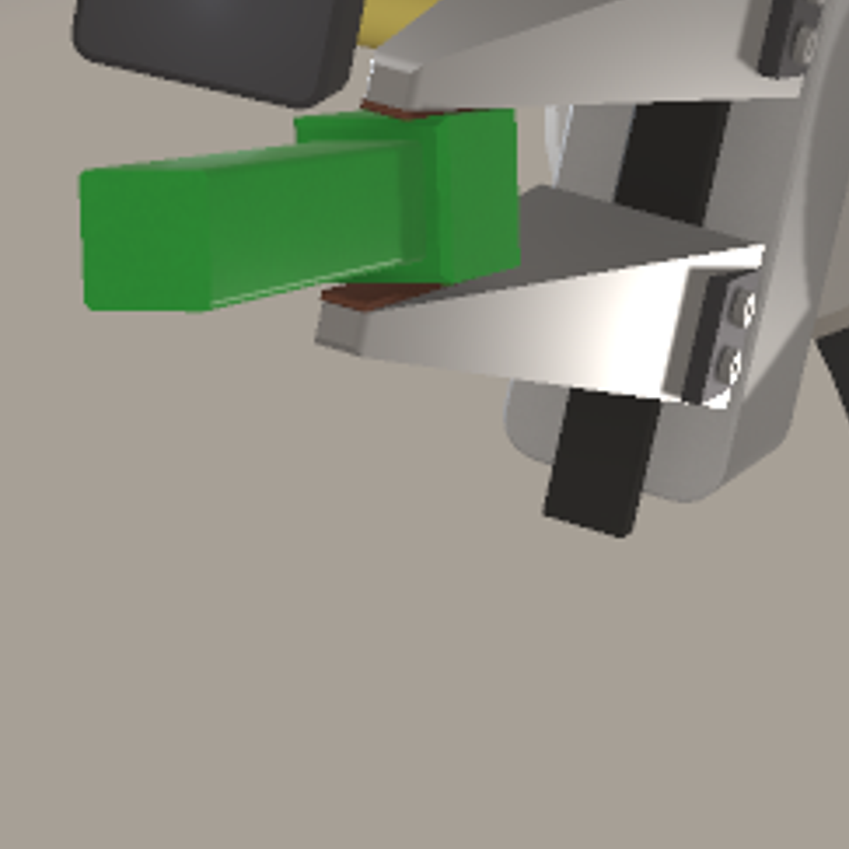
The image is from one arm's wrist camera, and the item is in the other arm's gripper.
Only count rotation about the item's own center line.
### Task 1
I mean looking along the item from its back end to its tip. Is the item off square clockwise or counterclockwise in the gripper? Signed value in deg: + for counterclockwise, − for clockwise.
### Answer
-15

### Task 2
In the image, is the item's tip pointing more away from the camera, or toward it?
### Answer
Toward

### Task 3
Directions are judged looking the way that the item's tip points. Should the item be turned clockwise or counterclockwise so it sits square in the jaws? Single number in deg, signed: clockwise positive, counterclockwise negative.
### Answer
-15

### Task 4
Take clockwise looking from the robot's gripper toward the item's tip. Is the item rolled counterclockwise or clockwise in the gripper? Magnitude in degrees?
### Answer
Clockwise, 15°

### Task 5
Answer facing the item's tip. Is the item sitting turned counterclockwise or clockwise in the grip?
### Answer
Counterclockwise
